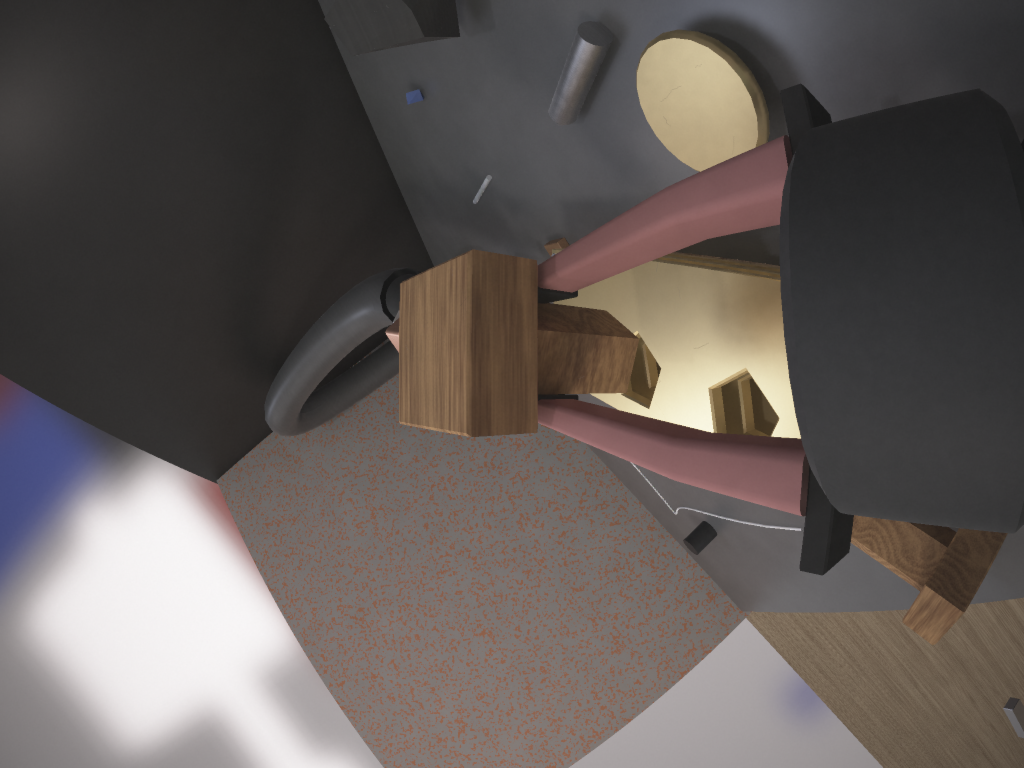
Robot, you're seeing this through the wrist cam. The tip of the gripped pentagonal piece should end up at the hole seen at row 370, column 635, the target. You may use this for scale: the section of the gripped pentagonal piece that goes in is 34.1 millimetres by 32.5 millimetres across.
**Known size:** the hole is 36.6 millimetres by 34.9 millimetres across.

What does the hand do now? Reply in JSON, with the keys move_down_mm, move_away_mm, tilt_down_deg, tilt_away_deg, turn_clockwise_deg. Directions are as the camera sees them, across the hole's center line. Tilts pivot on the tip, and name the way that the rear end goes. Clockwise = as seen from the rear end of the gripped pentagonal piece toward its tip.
{"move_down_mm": 8.8, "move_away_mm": 38.5, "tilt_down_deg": 8, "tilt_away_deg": 13, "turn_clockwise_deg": 15}
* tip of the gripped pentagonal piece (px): (606, 355)
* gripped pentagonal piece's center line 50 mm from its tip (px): (500, 350)
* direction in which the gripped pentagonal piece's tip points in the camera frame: [0.82, 0.00, 0.57]
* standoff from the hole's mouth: 40 mm
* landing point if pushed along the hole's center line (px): (682, 343)
